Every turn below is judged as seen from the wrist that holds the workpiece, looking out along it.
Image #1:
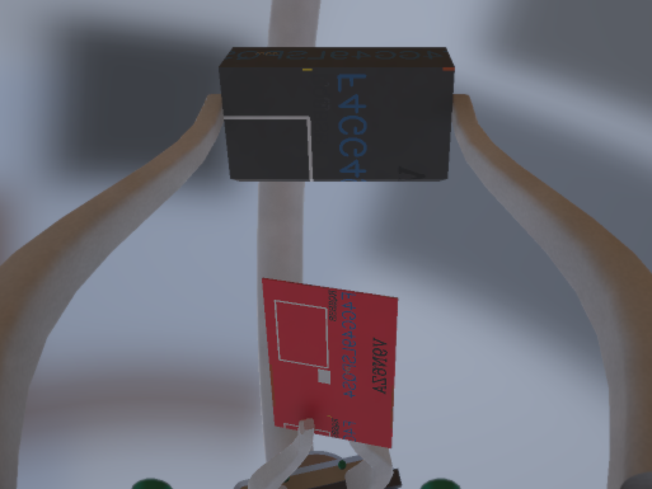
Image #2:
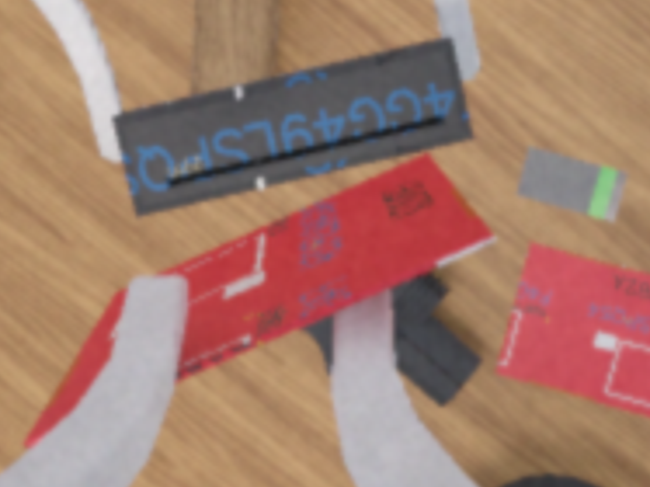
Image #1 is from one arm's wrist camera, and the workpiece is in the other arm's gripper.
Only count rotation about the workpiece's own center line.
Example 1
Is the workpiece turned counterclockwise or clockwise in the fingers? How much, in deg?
26 degrees counterclockwise
